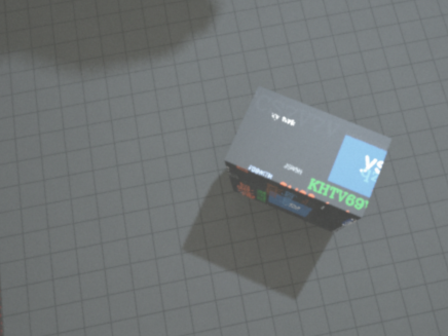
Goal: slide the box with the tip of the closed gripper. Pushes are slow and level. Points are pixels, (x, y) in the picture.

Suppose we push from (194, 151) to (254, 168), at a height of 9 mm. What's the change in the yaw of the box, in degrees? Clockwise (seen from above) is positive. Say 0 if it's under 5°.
0
